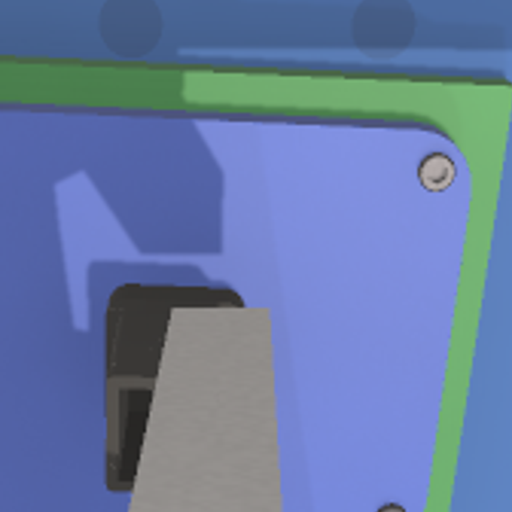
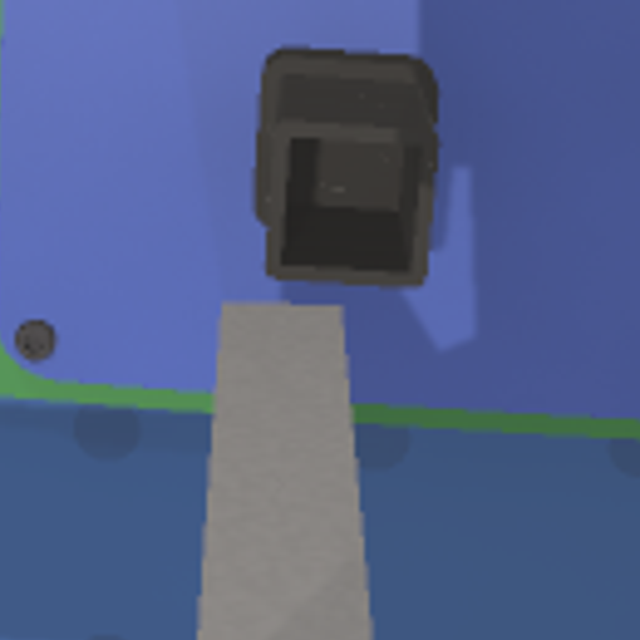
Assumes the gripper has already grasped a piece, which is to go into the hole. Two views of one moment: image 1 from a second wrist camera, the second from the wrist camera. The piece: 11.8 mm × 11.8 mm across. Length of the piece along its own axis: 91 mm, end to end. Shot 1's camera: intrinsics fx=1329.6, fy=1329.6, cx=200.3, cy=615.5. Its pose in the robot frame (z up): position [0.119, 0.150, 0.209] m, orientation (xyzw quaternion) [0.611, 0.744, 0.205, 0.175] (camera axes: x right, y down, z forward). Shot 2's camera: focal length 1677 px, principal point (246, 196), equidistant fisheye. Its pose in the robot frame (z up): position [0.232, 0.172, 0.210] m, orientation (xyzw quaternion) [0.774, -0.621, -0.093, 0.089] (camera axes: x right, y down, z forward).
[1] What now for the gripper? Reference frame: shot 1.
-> Swing the piece's tail end 5 deg away from the camera, pivoting on its tip. Twist it 2 deg clockwise, as seen from its tail end. Move the piece 0.62 cm left and 1.43 cm away from the camera. Then guide it straight in.
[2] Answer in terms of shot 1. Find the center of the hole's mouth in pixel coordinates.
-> (168, 437)
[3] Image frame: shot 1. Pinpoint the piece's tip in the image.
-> (220, 355)
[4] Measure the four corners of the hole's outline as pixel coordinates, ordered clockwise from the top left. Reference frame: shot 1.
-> (118, 388), (221, 392), (216, 485), (117, 481)
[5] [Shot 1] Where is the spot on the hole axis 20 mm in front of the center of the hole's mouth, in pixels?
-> (163, 505)
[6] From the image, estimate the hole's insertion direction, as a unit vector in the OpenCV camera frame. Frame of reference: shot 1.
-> [0.01, -0.52, 0.86]
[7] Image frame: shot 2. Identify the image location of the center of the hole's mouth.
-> (351, 205)
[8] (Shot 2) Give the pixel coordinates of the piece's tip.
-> (279, 358)
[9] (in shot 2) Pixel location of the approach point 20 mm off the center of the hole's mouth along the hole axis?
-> (357, 263)
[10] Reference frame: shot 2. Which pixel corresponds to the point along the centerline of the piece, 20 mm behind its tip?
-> (280, 453)
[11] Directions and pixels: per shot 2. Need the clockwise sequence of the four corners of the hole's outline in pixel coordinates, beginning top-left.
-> (289, 136), (423, 146), (411, 273), (280, 264)
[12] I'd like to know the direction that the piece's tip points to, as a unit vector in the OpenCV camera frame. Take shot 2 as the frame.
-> [0.01, -0.33, 0.94]
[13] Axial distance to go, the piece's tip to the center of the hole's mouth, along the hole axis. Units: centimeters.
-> 0.70 cm
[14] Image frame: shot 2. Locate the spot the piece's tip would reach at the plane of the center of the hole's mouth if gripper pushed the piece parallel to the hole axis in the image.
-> (280, 334)
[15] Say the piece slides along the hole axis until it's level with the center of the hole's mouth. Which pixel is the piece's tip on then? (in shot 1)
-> (220, 336)
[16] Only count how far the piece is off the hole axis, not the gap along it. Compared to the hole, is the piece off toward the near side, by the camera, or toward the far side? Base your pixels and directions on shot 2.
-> Toward the far side, 13.6 mm.
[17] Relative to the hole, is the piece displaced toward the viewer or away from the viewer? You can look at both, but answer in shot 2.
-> Away from the viewer
